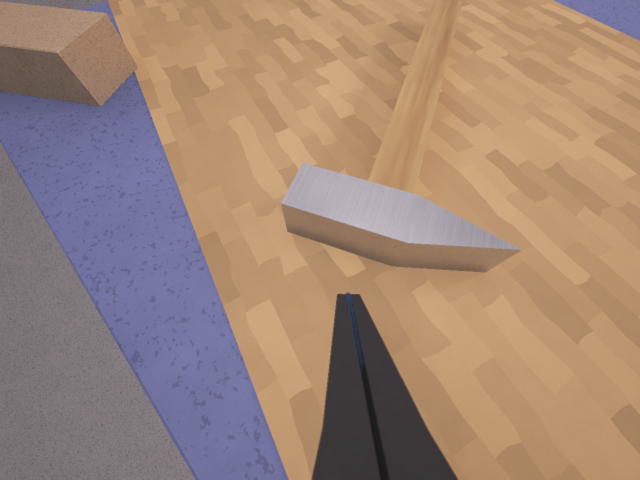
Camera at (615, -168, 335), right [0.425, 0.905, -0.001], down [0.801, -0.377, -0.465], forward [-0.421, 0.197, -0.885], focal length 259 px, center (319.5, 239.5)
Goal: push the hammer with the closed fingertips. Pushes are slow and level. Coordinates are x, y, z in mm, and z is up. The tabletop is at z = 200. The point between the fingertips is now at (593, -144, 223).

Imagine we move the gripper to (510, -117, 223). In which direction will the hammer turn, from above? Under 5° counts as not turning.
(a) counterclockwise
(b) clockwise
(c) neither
b

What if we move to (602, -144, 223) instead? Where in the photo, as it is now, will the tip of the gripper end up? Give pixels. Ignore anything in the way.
(357, 318)

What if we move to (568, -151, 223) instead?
(309, 257)

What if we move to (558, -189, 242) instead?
(207, 254)

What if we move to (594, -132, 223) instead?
(372, 290)
